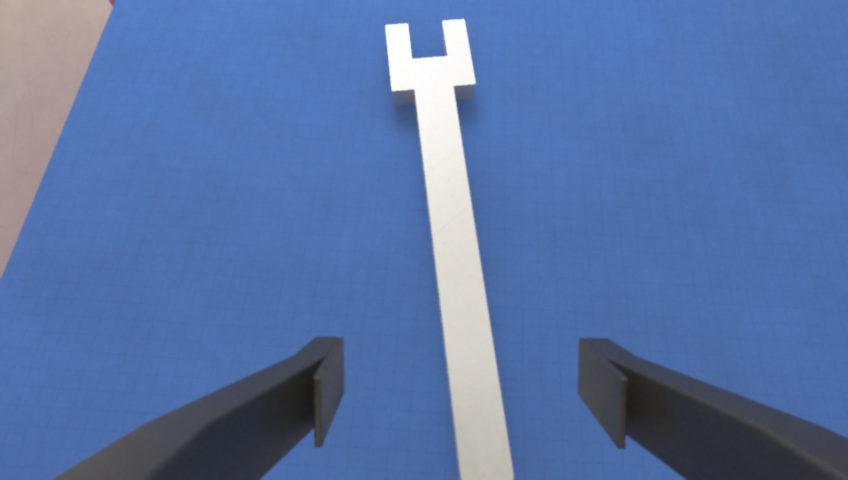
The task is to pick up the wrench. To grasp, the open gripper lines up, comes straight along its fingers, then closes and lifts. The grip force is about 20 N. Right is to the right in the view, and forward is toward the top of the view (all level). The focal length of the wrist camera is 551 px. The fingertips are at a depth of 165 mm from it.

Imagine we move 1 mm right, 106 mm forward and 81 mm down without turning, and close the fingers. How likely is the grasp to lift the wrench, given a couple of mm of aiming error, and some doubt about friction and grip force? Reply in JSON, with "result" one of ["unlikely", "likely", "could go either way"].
{"result": "likely"}
